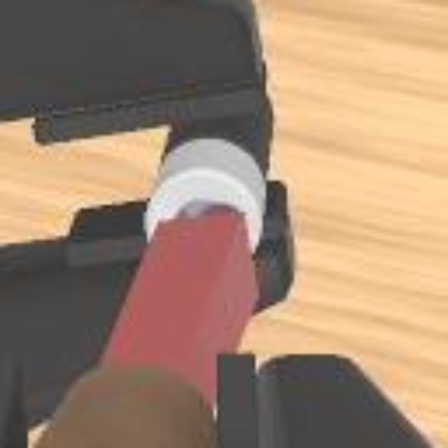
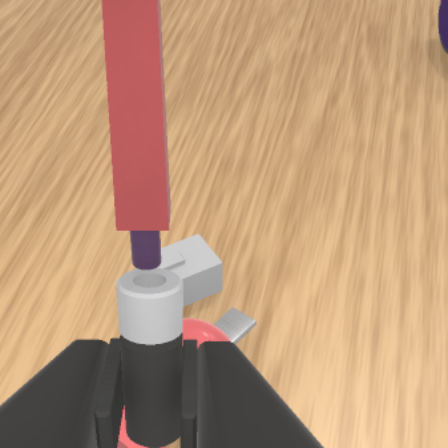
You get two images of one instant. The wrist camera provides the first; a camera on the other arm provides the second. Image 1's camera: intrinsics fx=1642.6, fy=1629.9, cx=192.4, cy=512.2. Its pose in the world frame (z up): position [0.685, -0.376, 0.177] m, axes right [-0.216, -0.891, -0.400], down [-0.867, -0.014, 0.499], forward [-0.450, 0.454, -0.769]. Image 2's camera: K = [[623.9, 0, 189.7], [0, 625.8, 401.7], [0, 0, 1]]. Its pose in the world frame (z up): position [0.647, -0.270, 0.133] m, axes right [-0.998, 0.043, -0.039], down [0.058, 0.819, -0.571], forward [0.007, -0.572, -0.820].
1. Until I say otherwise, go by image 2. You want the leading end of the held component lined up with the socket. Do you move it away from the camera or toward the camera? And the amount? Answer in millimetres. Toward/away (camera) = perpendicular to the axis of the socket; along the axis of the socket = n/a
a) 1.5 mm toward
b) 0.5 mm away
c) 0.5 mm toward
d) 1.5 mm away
a
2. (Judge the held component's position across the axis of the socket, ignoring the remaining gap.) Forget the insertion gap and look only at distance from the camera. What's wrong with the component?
Too far from the camera.
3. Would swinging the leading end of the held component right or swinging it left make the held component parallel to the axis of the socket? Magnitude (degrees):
1° left
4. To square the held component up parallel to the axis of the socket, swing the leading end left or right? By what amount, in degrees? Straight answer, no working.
1° left
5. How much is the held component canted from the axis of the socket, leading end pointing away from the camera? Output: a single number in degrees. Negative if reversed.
+5
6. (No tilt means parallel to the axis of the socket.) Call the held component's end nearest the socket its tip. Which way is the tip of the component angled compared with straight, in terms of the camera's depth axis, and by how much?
Away from the camera, 5°
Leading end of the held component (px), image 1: [222, 226]
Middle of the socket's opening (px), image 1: [202, 226]
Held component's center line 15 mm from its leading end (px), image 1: [184, 320]
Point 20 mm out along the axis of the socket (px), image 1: [177, 355]
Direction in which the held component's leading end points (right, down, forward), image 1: [0.17, -0.52, 0.84]
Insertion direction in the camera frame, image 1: [0.08, -0.53, 0.85]
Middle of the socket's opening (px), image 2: [149, 280]
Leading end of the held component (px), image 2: [146, 263]
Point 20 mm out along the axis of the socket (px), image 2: [143, 97]
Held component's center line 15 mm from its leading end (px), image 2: [139, 133]
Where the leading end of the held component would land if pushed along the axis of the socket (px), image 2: [147, 274]
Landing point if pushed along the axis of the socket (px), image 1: [223, 218]
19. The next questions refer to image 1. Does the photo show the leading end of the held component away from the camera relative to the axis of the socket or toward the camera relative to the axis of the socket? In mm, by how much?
0.9 mm toward
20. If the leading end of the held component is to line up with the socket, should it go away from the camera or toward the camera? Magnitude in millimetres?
0.9 mm away
